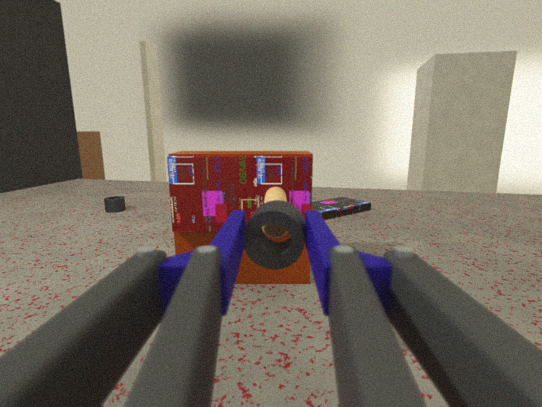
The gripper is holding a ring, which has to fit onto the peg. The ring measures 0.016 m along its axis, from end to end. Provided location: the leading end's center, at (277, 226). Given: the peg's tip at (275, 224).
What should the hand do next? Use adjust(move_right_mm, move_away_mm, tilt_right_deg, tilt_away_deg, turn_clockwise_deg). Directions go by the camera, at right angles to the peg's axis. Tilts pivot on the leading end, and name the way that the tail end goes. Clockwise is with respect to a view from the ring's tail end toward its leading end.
adjust(-0.9, -0.1, 7, -2, 0)
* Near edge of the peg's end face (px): (275, 212)
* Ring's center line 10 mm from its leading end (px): (275, 235)
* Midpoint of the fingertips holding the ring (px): (275, 226)
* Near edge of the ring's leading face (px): (277, 199)
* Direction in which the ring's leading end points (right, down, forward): [0.12, -0.26, 0.96]
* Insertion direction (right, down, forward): [0.00, -0.22, 0.97]
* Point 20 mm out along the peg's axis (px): (275, 239)
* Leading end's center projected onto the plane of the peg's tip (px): (277, 224)
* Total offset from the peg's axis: 0.9 mm
